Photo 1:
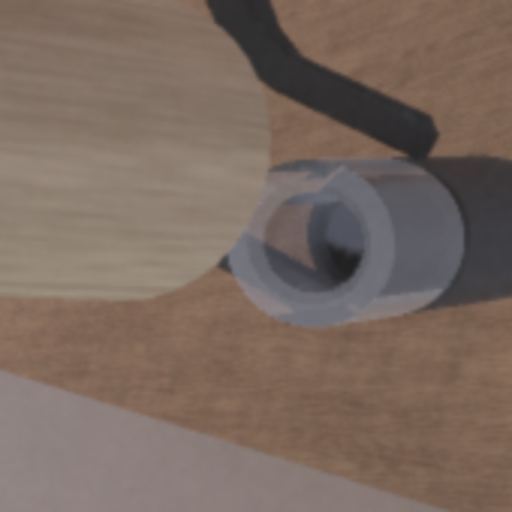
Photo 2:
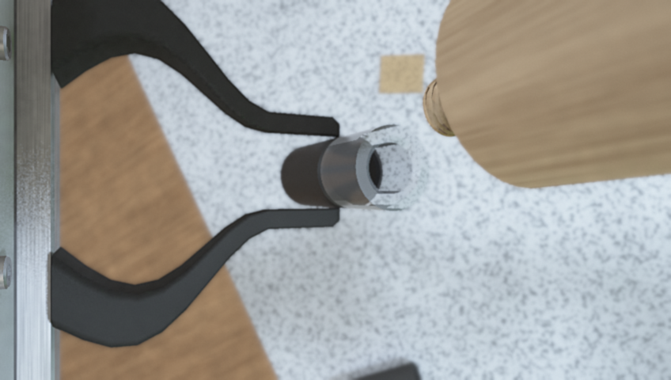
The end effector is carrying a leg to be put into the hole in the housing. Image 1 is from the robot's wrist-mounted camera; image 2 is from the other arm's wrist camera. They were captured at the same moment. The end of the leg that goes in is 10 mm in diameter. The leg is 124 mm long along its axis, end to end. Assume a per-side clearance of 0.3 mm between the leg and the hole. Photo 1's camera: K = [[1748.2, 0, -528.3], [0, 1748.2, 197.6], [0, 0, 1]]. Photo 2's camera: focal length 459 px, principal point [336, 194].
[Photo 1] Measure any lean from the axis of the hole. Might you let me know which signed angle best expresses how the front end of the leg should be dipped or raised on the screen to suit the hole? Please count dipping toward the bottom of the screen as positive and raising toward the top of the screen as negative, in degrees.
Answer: -4°

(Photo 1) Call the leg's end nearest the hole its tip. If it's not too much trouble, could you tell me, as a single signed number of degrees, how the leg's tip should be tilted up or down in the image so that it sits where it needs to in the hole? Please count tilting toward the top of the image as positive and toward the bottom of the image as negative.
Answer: +4°

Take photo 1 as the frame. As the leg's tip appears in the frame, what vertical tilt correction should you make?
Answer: Tip tilted up

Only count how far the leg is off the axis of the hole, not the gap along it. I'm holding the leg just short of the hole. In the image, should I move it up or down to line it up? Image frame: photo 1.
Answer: down

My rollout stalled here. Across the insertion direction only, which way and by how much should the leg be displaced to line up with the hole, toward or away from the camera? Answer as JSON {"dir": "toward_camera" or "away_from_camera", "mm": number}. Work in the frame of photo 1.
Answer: {"dir": "away_from_camera", "mm": 0.8}

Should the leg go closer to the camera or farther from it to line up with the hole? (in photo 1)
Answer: Farther
